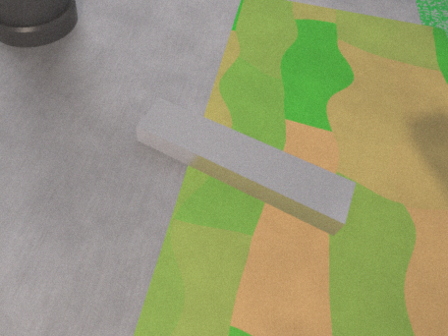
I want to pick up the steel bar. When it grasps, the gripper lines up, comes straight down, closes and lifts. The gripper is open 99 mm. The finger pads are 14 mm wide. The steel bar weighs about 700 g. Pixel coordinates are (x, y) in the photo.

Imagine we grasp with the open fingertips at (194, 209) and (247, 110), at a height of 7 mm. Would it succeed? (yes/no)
yes
